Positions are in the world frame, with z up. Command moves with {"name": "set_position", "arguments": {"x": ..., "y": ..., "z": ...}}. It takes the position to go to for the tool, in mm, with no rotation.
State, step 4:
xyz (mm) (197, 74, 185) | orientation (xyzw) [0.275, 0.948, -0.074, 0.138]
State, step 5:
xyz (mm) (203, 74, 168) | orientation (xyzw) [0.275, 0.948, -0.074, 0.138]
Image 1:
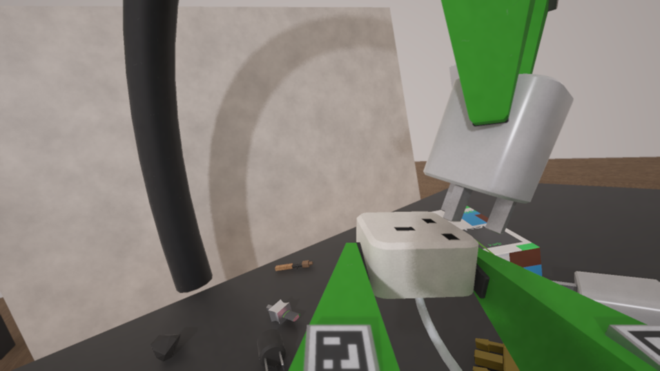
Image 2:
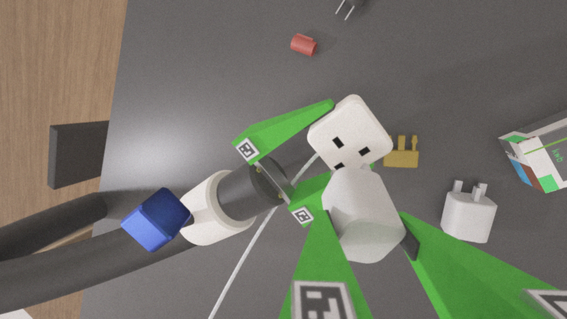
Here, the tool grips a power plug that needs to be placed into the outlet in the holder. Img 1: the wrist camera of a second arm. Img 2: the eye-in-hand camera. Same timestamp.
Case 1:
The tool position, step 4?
(197, 74, 185)
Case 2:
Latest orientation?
[0.275, 0.948, -0.074, 0.138]
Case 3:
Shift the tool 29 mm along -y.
{"name": "set_position", "arguments": {"x": 203, "y": 45, "z": 168}}
